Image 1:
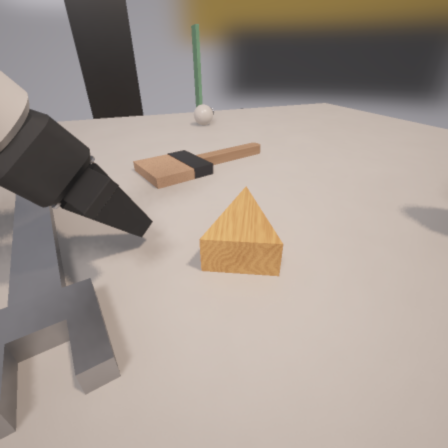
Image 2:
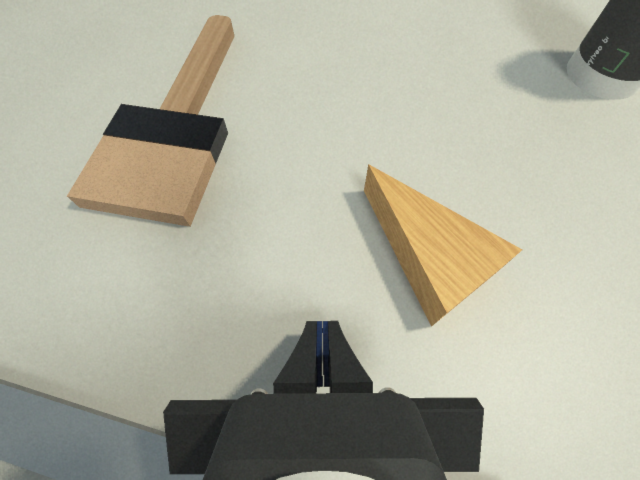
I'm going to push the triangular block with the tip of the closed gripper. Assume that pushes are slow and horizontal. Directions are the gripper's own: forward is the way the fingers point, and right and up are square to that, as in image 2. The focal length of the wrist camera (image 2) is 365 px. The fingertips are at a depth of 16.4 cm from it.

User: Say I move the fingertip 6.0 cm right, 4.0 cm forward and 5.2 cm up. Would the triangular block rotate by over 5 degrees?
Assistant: Yes

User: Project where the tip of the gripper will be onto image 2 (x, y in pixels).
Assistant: (433, 207)
